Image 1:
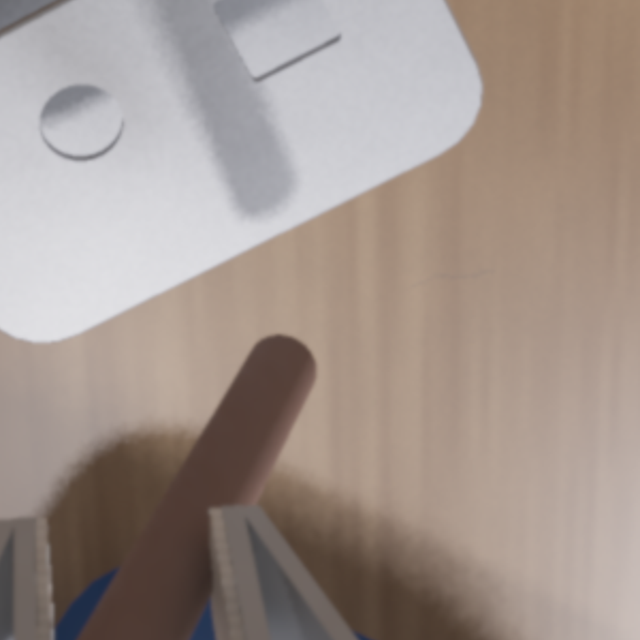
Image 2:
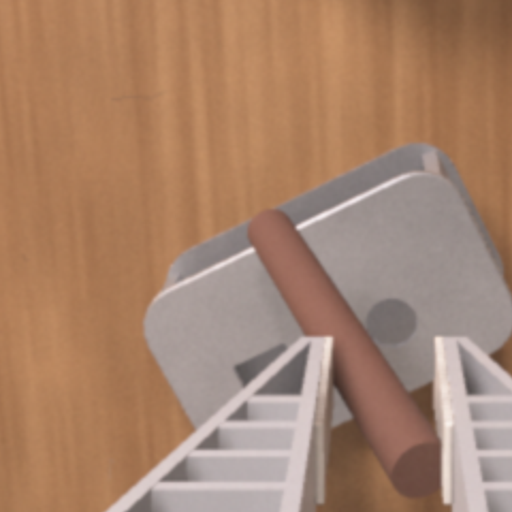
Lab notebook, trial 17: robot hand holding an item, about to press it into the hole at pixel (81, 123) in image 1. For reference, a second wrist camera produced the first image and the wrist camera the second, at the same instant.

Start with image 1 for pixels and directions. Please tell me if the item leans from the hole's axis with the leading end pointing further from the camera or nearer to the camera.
Further
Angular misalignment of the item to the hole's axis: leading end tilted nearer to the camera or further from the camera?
Further
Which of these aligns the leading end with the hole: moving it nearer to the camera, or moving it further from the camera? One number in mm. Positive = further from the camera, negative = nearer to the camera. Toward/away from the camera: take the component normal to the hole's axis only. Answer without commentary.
-26
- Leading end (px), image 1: [282, 367]
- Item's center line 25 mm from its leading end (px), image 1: [231, 460]
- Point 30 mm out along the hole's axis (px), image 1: [91, 242]
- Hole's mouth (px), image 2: [391, 323]
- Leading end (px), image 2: [270, 230]
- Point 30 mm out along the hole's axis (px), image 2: [392, 383]
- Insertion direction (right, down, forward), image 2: [0.00, -0.22, 0.98]
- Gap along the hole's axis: 18 mm
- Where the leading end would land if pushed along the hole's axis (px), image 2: [278, 204]
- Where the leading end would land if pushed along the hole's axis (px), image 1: [261, 289]
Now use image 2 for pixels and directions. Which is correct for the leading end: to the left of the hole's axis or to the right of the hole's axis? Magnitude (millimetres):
24 mm left
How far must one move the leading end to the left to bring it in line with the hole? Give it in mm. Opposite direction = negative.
-24
